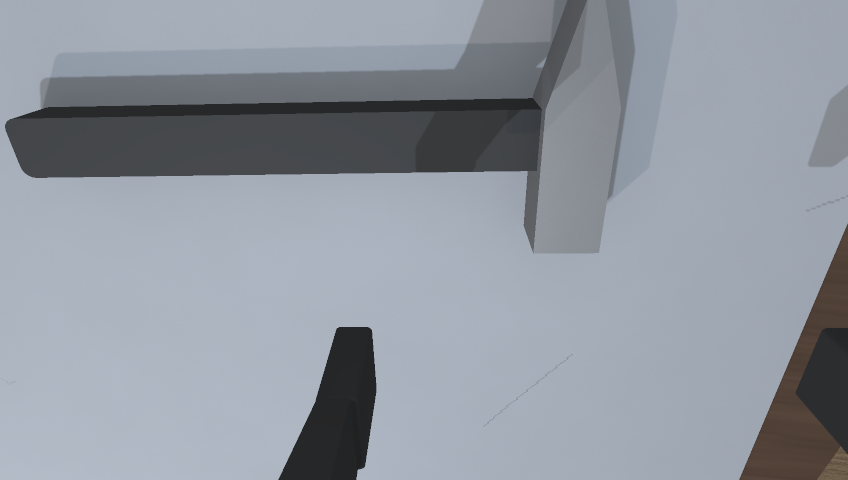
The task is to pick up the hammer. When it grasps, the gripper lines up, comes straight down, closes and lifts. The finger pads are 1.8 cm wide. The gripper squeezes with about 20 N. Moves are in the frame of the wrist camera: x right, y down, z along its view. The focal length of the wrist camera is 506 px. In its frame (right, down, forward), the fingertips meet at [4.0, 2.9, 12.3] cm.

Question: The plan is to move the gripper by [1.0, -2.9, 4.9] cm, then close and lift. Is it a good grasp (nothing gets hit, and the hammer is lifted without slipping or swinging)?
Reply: Yes.

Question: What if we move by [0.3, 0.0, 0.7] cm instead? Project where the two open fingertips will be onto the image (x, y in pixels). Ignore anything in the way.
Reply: [387, 353] and [796, 355]

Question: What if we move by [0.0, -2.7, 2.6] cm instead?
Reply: [383, 247] and [738, 246]

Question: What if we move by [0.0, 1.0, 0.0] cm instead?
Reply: [374, 399] and [806, 402]

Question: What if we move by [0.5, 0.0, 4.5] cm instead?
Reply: [403, 329] and [720, 329]

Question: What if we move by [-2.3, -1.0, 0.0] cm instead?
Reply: [282, 319] and [711, 319]

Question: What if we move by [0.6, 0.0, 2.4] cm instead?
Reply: [404, 341] and [766, 342]

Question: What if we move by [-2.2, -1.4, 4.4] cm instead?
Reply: [322, 287] and [637, 287]
